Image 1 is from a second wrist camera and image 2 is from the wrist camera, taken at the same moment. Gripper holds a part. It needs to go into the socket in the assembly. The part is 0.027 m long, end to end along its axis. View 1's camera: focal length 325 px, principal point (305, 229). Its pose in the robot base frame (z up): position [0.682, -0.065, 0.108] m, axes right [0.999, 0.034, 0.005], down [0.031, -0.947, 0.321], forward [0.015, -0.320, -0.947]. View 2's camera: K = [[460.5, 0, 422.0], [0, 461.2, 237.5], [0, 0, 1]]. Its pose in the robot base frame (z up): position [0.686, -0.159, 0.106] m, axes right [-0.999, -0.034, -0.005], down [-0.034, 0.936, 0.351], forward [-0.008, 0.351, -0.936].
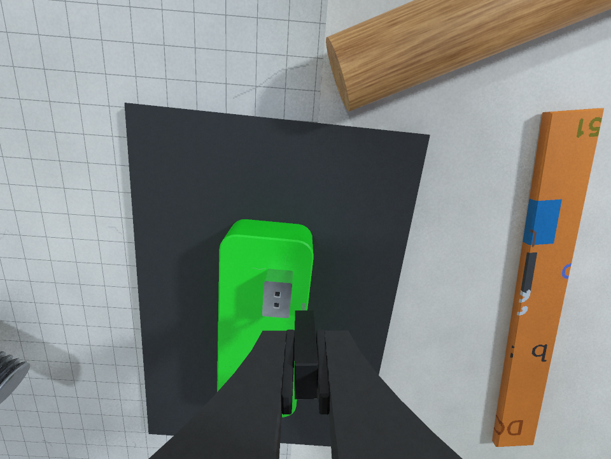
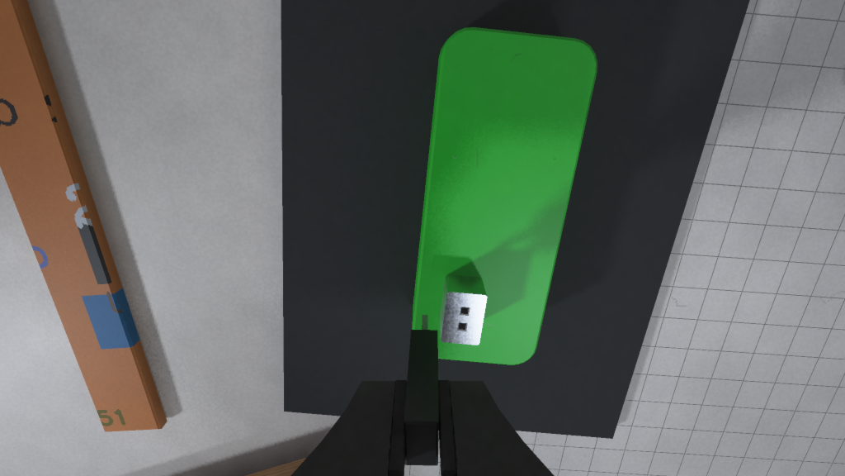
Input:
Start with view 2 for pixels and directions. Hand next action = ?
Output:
Tilt the part's back end 3.7 deg closer to the camera, pivoting on its tip. Twist it 5.7 deg clockwise, as seen from its back end. Move the part 7.4 mm right and 1.6 mm farther from the camera. Then guide it straight in.
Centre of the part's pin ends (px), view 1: (303, 310)
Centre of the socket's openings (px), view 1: (276, 300)
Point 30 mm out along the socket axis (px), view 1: (264, 382)
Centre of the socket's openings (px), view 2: (463, 319)
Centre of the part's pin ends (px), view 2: (425, 325)
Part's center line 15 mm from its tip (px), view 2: (423, 381)
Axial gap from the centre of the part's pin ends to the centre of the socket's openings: 3.9 mm
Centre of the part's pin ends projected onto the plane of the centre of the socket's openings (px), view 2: (425, 314)
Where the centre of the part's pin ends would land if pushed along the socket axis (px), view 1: (303, 303)
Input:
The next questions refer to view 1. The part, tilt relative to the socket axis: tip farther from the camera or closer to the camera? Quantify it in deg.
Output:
3.9 deg farther
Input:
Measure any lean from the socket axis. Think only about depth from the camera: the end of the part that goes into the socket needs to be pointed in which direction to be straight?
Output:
Toward the camera
